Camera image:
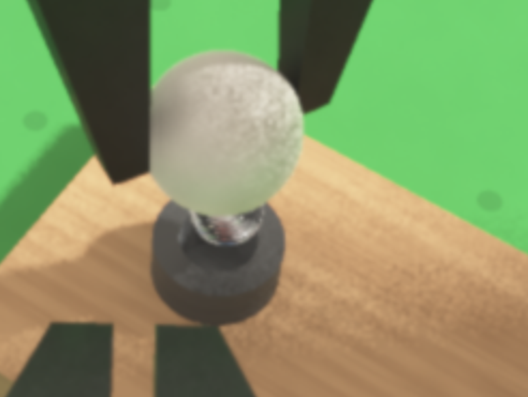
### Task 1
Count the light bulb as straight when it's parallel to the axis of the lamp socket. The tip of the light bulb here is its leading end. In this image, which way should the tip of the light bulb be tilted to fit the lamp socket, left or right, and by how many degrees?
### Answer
Left, 5 degrees
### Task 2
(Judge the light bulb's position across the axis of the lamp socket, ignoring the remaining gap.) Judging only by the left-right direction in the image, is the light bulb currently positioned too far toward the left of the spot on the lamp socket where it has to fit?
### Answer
No
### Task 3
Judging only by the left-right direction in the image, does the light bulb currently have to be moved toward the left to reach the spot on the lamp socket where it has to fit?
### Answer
Yes
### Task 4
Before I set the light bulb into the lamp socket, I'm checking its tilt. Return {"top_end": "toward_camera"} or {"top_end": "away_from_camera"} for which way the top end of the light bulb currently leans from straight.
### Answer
{"top_end": "toward_camera"}
